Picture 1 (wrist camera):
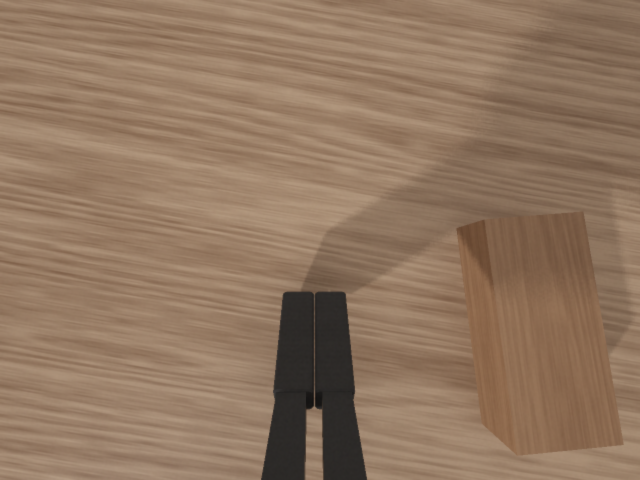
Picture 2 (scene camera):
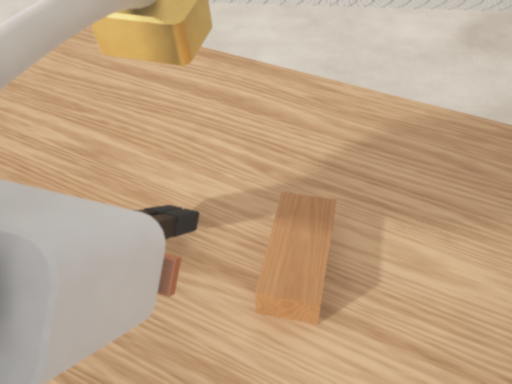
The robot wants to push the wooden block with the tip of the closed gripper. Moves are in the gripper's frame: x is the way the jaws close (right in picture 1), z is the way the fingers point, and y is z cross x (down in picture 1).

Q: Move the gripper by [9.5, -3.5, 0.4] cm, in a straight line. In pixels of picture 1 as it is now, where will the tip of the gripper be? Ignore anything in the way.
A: [630, 216]

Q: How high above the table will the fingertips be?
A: 3.1 cm

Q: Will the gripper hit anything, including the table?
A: Yes
